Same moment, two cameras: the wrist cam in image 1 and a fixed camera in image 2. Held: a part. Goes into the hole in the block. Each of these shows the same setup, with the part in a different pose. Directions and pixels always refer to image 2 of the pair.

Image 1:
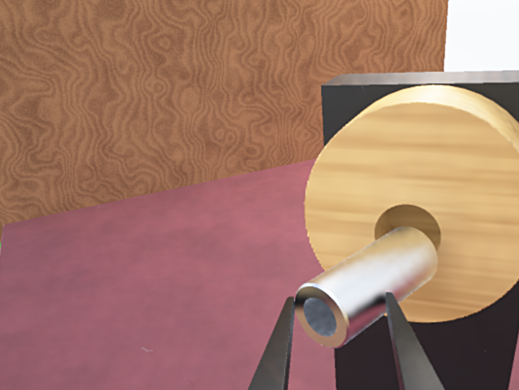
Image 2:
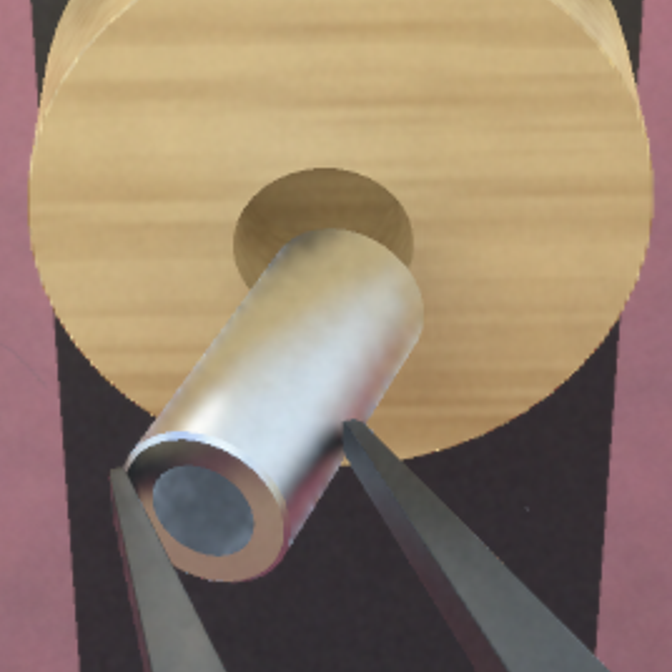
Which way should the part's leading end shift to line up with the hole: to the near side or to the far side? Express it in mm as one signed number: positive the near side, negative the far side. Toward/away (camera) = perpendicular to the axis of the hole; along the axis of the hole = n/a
4.4

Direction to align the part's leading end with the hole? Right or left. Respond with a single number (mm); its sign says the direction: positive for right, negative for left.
-2.9

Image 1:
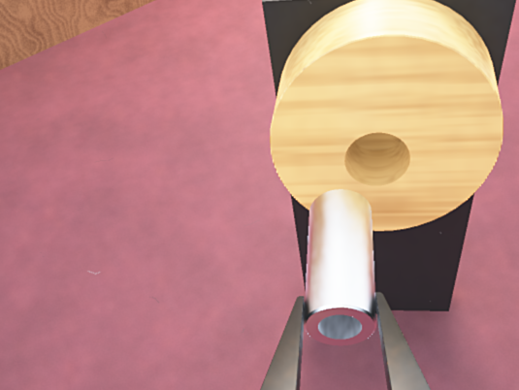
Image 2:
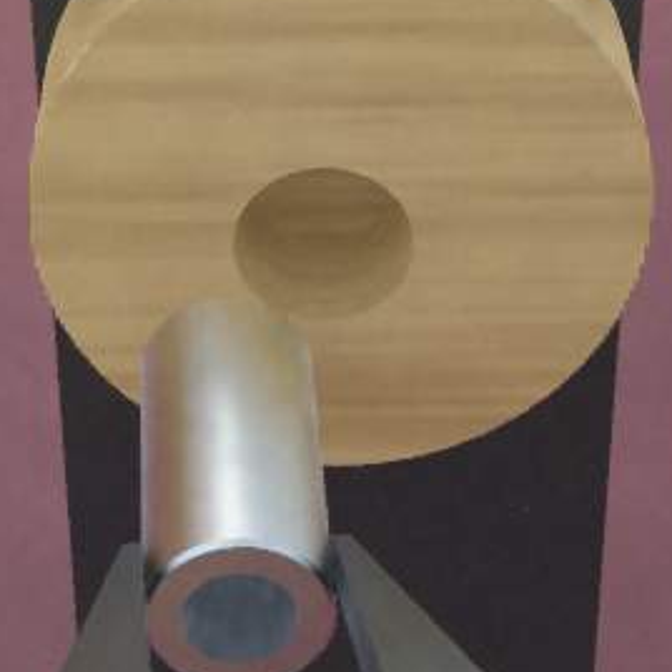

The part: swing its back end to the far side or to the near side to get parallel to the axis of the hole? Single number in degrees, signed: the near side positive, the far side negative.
0

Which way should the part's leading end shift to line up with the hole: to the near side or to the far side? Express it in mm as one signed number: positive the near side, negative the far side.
3.9

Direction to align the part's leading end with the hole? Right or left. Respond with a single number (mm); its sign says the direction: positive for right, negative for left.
13.0

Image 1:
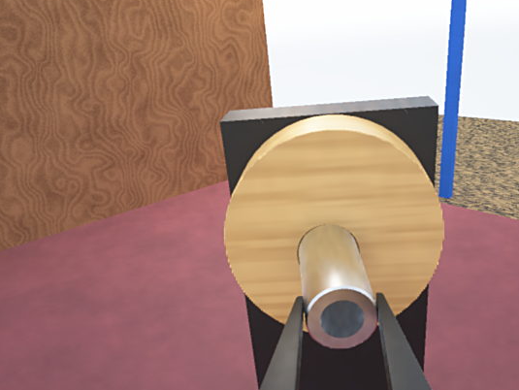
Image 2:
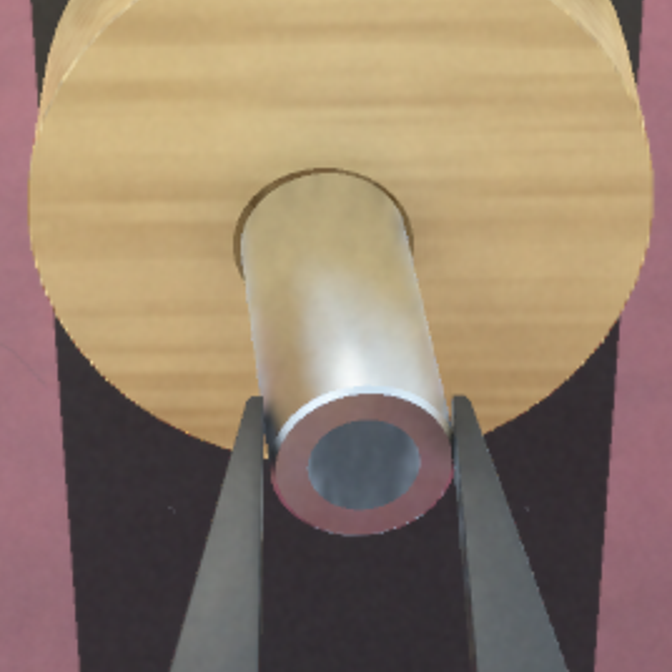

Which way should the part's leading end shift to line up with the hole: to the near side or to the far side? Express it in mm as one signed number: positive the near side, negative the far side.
-2.7
